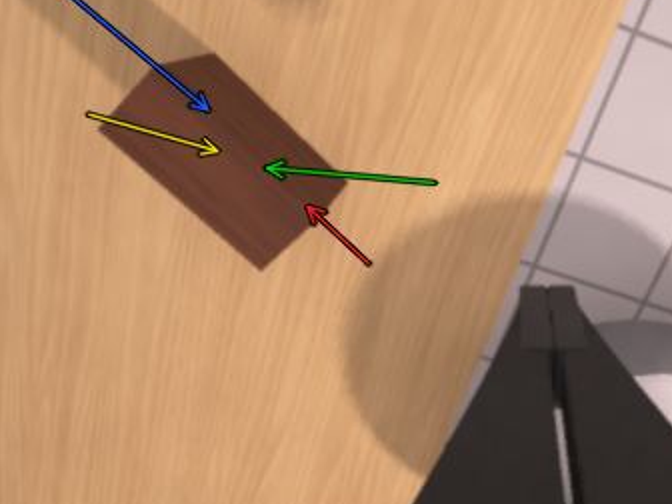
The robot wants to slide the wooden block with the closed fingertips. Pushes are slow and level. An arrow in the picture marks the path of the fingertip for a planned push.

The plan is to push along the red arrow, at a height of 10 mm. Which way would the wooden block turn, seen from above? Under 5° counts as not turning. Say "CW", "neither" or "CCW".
neither
